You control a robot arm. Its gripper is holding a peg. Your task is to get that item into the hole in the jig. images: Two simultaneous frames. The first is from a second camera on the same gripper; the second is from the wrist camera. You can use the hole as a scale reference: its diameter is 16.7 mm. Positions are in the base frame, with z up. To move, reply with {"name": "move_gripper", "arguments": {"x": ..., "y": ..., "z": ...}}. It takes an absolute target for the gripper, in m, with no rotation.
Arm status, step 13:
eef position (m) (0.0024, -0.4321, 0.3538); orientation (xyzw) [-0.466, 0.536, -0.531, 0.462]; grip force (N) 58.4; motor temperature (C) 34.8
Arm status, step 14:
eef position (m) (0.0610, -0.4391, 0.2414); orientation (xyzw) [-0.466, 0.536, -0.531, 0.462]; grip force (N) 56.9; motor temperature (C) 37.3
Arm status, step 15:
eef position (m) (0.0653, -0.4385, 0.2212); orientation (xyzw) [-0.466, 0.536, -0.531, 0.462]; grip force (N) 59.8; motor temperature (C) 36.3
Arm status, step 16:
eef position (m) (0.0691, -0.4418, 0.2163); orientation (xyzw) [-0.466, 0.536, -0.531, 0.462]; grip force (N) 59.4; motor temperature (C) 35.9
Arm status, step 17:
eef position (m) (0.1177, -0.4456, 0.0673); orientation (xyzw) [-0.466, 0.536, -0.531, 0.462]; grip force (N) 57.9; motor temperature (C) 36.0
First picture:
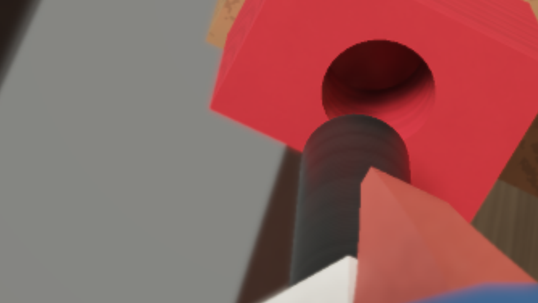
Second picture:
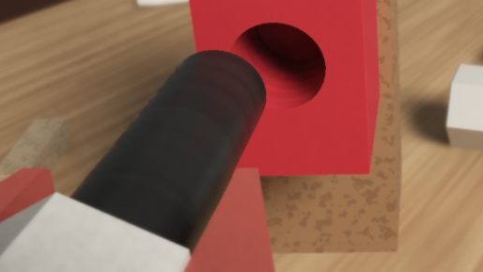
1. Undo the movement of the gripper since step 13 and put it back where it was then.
{"name": "move_gripper", "arguments": {"x": 0.0024, "y": -0.4321, "z": 0.3538}}
